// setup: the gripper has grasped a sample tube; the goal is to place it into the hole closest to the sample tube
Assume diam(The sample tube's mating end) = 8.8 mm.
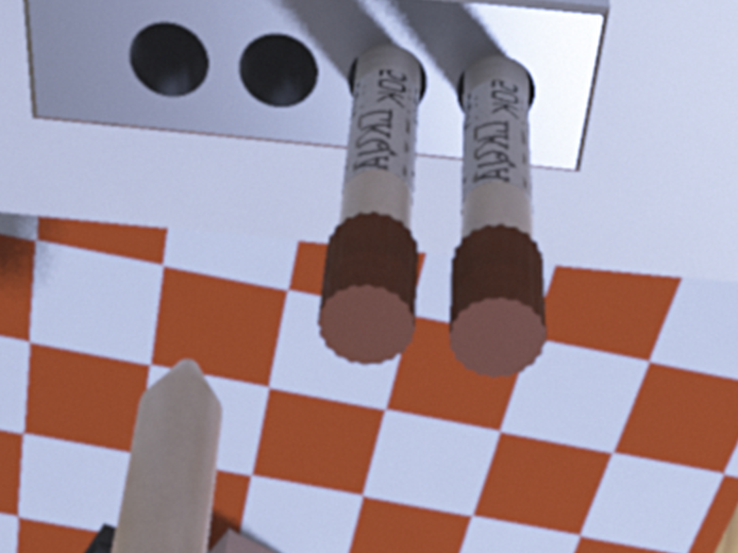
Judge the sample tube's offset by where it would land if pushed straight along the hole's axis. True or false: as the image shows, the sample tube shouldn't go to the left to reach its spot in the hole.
True
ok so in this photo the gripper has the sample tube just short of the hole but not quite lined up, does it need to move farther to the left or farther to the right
farther to the right
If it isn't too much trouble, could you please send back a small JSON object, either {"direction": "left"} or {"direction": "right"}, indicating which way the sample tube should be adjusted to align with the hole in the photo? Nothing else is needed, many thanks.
{"direction": "right"}
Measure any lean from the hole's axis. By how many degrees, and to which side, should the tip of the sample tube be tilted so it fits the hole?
2° to the right
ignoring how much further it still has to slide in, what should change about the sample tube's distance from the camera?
make it closer
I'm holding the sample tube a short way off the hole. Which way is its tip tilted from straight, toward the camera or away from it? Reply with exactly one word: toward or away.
away
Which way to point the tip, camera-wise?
Toward the camera.
